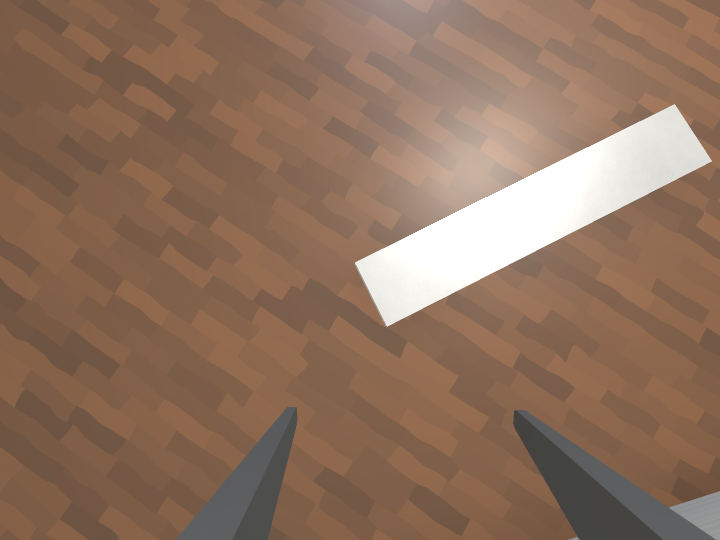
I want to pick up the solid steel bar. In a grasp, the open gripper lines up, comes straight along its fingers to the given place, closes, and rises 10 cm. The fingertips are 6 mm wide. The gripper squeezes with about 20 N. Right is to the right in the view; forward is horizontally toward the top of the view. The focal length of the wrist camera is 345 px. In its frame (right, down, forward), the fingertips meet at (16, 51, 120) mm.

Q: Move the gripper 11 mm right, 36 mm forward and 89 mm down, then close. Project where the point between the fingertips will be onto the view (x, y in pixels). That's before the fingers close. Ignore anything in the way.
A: (404, 311)

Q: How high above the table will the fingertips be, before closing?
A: 16 mm

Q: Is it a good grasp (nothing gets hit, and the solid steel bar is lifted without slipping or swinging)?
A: No.

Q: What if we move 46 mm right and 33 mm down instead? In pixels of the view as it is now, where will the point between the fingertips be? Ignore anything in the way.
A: (500, 393)

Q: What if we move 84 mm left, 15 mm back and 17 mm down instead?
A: (184, 442)

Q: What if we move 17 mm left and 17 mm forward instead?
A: (355, 364)

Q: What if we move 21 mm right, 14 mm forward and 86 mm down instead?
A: (422, 348)

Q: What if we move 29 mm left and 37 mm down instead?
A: (331, 391)

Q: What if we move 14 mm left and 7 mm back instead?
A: (365, 435)

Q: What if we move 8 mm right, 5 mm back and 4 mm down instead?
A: (426, 428)

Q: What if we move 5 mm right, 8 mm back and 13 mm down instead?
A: (415, 426)
